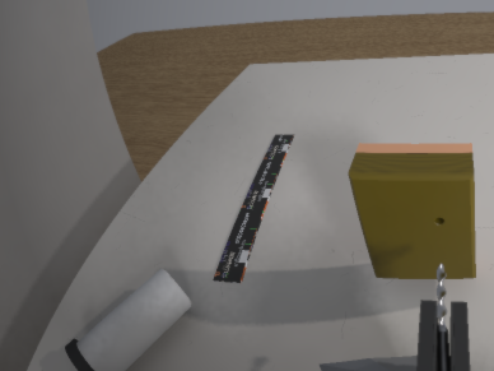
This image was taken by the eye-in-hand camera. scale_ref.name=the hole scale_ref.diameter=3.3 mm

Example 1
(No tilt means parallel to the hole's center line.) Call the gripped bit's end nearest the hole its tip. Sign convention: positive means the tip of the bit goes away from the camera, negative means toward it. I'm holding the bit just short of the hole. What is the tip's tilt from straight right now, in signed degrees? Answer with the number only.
8.0

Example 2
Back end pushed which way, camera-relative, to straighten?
Away from the camera.

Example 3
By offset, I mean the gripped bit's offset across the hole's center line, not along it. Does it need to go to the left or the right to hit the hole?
left

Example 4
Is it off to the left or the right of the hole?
right

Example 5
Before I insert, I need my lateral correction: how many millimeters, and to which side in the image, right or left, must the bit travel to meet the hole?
1 mm, left

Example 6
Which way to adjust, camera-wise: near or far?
Near.

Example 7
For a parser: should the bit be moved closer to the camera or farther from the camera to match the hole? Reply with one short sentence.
It should be moved closer to the camera.
